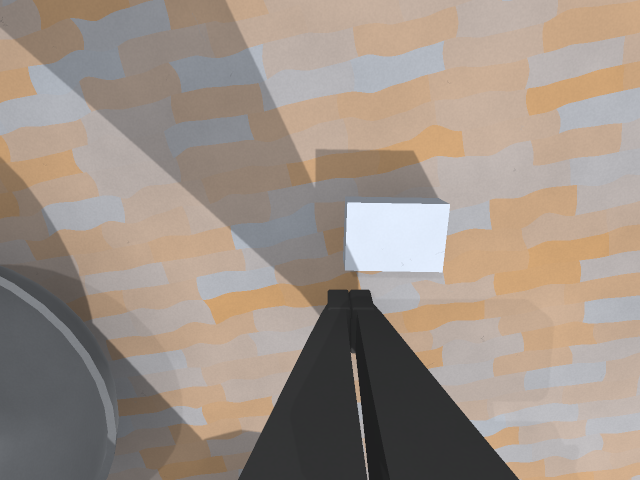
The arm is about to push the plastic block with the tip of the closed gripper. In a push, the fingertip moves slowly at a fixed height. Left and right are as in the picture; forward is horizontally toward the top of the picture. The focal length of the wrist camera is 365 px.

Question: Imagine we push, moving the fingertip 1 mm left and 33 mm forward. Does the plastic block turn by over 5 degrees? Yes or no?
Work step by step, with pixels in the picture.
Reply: The push goes from (348, 311) to (347, 232).
In the picture, it goes mostly up.
The center of mass is at (392, 233).
The push's line passes left of the center of mass.
Pushing up, left of the center of mass, turns it clockwise.
Answer: Yes

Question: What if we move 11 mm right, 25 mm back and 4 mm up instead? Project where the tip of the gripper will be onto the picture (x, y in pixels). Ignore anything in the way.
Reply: (374, 370)

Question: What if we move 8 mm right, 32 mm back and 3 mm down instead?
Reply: (364, 374)

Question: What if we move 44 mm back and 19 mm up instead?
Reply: (349, 436)

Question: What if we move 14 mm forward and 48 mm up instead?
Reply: (360, 344)
